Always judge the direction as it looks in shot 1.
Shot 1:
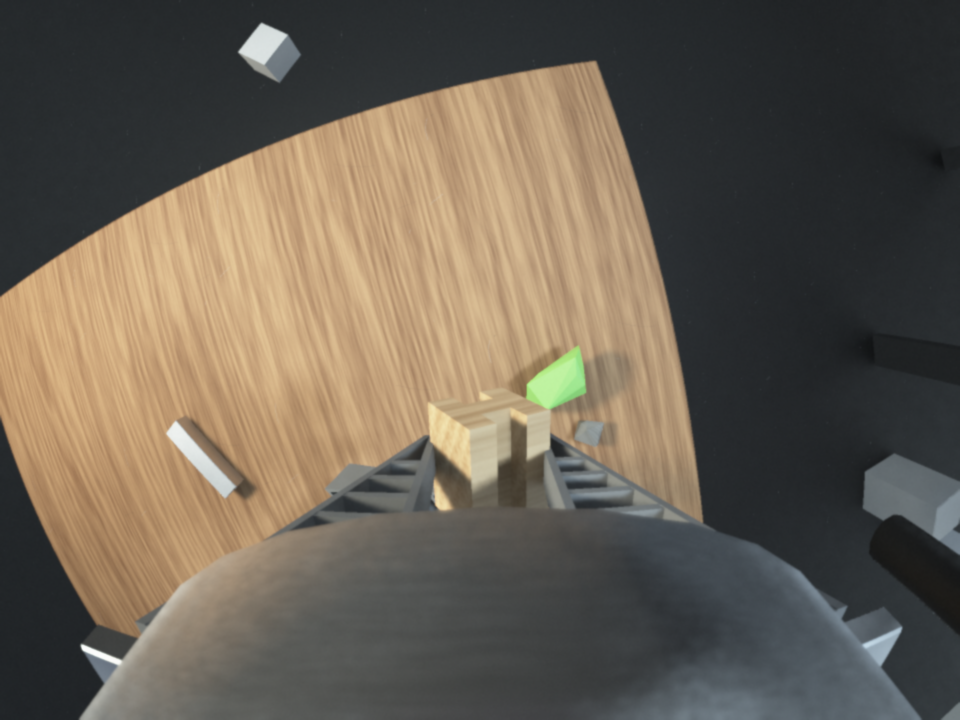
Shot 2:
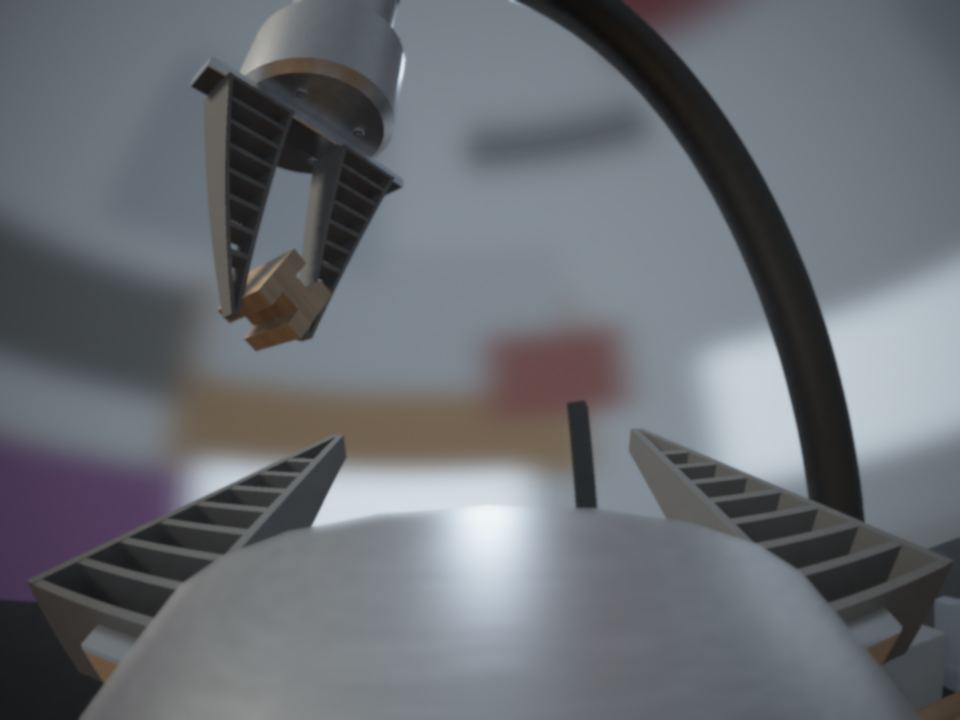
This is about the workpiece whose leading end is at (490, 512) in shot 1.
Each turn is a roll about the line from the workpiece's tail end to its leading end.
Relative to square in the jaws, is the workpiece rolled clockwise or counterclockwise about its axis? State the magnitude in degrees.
counterclockwise, 30°
